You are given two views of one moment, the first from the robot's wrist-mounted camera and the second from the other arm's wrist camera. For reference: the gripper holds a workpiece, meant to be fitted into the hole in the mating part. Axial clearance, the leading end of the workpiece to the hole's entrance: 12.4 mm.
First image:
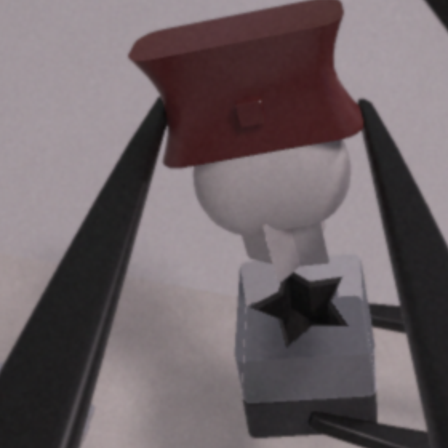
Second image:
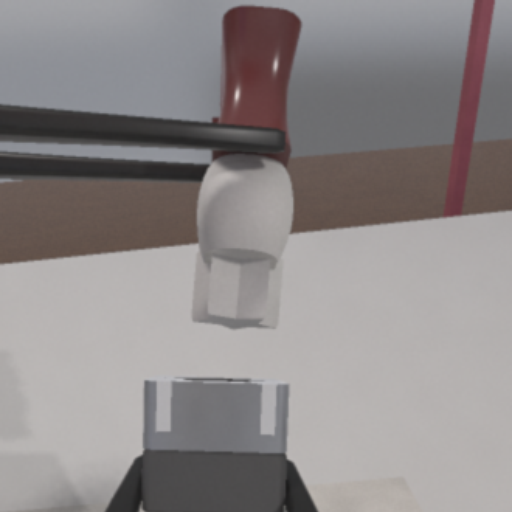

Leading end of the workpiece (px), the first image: [292, 251]
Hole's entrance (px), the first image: [302, 303]
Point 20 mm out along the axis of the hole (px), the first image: [295, 236]
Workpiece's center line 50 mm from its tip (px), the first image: [242, 54]
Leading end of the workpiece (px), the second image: [234, 322]
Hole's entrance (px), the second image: [216, 379]
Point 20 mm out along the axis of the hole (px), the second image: [219, 286]
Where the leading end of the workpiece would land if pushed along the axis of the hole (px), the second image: [233, 379]
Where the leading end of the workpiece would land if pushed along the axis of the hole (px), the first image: [296, 291]

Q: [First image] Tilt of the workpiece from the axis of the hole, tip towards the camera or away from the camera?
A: Towards

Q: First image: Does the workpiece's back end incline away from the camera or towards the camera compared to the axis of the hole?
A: Away

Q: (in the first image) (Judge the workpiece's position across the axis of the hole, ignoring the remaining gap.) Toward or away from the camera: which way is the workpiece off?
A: Away from the camera

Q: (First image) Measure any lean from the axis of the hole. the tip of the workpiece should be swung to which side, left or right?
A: left
